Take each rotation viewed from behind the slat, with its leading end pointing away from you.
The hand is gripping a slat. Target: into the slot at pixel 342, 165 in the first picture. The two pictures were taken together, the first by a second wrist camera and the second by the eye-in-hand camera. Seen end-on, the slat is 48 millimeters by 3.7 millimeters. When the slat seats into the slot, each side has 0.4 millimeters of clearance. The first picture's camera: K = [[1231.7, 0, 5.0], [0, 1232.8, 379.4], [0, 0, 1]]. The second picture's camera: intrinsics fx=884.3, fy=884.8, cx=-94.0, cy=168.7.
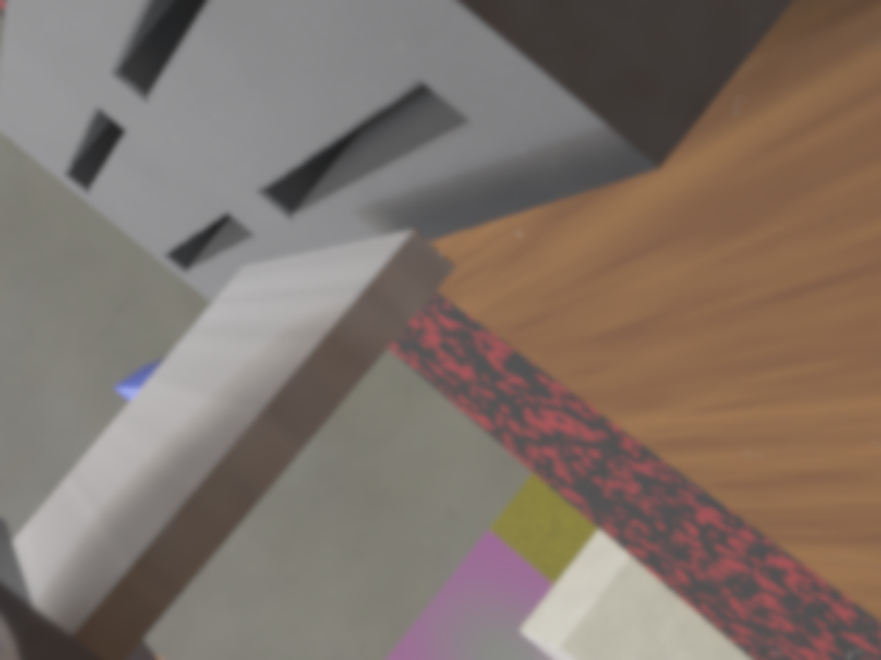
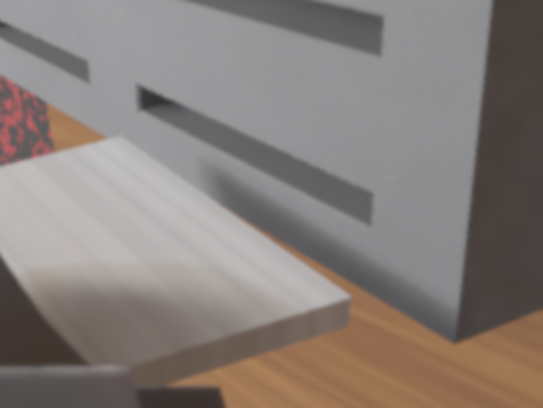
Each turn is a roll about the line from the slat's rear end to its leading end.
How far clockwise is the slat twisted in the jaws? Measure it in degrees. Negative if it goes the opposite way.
-15

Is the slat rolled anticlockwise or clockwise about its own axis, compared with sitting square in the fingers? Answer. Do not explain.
anticlockwise
